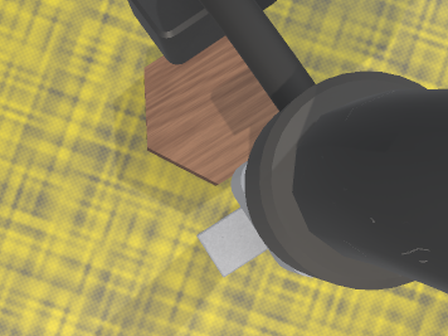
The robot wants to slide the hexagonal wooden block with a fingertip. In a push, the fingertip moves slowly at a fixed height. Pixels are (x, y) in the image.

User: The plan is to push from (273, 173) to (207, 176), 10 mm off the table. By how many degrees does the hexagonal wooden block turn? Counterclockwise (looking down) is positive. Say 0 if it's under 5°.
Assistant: -19
